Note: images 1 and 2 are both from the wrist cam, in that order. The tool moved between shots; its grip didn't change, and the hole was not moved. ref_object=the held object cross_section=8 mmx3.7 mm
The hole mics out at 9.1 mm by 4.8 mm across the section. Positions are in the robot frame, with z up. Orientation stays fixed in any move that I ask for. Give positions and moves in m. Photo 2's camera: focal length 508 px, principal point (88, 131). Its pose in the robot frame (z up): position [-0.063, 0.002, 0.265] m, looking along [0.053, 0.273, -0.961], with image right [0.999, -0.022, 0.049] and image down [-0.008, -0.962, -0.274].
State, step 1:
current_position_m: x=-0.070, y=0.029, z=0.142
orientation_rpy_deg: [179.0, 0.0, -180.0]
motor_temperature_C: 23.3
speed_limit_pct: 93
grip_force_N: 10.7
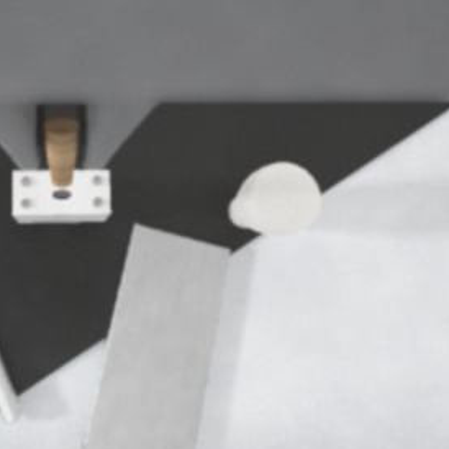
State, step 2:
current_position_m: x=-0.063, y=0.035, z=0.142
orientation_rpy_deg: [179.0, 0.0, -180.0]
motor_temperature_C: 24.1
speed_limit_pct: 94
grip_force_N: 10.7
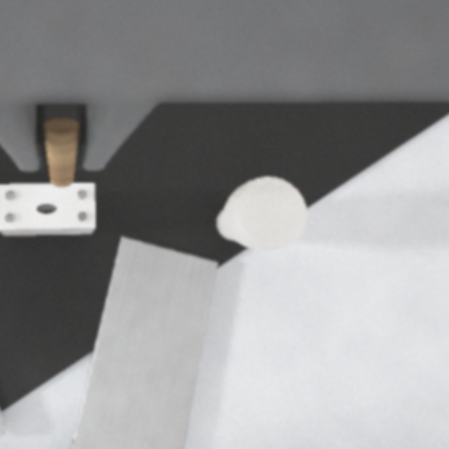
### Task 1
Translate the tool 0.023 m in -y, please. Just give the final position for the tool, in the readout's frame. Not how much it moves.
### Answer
x=-0.063, y=0.012, z=0.142
